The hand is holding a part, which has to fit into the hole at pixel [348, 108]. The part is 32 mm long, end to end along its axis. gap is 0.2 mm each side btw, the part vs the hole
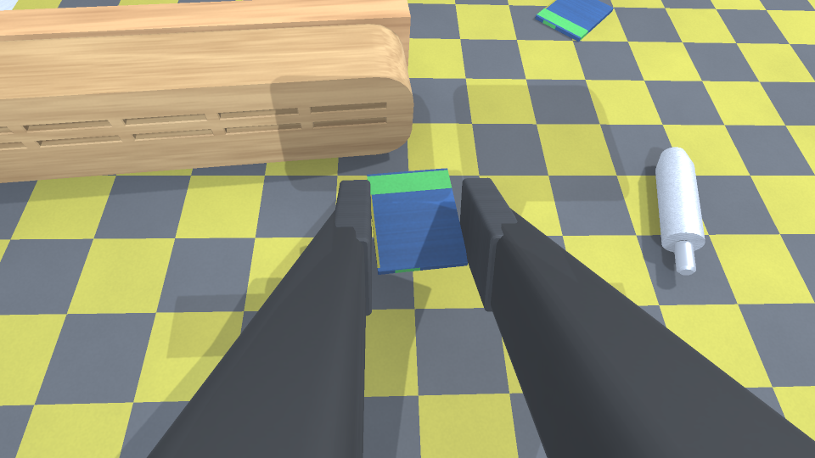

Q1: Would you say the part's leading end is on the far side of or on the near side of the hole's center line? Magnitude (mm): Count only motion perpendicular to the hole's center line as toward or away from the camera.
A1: Far side, 1 mm
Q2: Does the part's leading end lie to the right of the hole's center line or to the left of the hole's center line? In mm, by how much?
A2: Right, 15 mm
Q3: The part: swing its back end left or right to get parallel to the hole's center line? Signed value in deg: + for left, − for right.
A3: 0
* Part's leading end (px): (407, 173)
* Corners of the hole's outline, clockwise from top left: (310, 107), (386, 102), (386, 108), (311, 113)
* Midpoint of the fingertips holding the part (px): (416, 210)
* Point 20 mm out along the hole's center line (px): (353, 155)
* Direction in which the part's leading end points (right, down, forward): [-0.13, -0.85, 0.51]
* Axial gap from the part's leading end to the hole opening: 29 mm
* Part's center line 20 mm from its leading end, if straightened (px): (416, 230)
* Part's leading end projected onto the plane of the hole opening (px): (395, 104)
